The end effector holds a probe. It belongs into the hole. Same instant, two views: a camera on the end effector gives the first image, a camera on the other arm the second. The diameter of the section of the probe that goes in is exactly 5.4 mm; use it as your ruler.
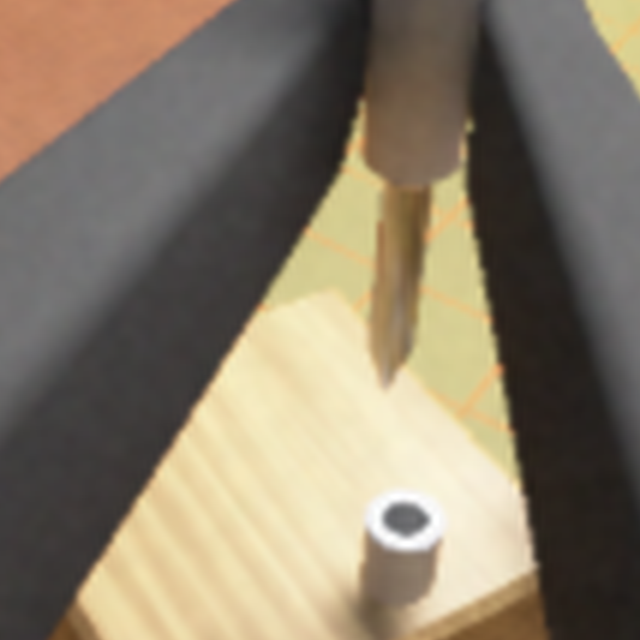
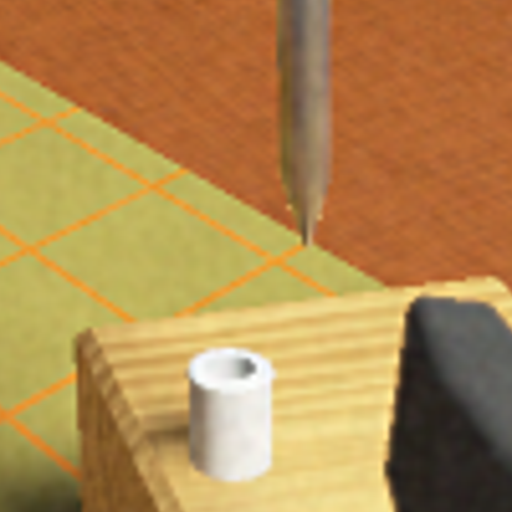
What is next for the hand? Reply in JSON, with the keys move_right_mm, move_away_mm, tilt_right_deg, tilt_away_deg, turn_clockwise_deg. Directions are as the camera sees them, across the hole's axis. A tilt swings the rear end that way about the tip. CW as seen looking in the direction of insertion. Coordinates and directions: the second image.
{"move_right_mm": -8.3, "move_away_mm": -1.6, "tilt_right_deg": 2, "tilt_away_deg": 0, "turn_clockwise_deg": 0}
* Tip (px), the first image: (385, 390)
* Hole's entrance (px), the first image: (405, 518)
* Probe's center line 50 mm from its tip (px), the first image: (423, 38)
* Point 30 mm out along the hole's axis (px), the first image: (428, 343)
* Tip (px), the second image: (306, 245)
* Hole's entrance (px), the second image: (230, 367)
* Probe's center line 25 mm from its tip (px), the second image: (303, 26)
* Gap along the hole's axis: 14.6 mm
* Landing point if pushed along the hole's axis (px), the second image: (304, 363)
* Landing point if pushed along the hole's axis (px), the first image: (376, 470)
